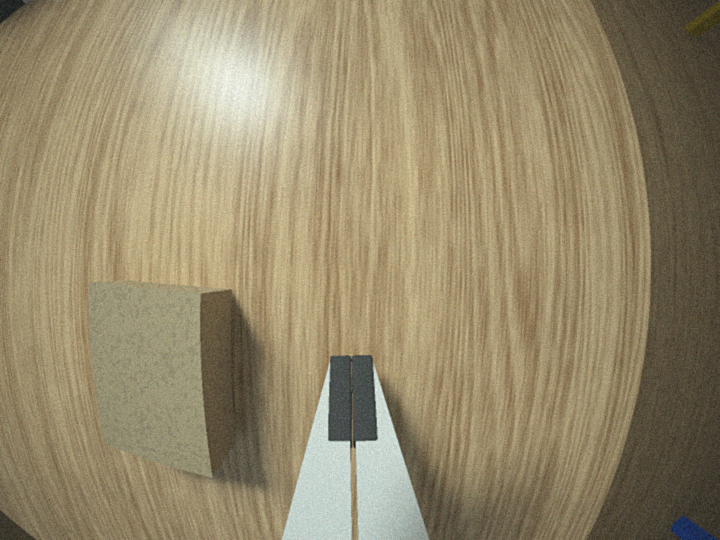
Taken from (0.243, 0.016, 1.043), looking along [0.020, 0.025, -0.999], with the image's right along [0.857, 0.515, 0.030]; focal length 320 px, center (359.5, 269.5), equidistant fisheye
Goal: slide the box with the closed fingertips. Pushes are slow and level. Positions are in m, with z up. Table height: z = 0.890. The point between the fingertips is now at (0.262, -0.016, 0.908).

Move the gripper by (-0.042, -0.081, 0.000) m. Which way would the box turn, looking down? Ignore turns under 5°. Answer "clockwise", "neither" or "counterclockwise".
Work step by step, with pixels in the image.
The push goes from (351, 360) to (200, 440).
In the image, it goes mostly left.
The center of mass is at (160, 372).
The push's line passes below the center of mass.
Pushing left, below the center of mass, turns it clockwise.
Answer: clockwise

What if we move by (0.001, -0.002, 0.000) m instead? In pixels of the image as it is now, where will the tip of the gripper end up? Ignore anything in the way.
(351, 364)
